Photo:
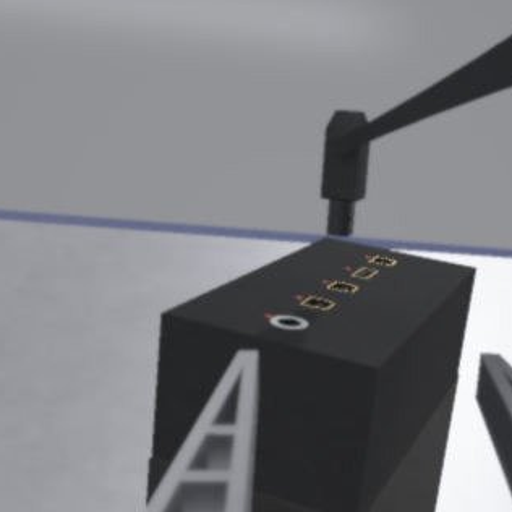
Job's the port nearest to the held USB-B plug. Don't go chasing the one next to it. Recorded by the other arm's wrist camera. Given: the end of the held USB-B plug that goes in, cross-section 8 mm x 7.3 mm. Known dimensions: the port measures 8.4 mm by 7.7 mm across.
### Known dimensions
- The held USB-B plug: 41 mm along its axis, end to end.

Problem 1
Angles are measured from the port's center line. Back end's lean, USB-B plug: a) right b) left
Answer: b
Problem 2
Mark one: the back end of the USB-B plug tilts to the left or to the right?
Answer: left
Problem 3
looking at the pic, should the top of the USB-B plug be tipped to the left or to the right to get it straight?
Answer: right
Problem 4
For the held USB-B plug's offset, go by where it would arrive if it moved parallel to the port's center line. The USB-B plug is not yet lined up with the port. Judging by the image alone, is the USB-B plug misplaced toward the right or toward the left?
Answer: Toward the left
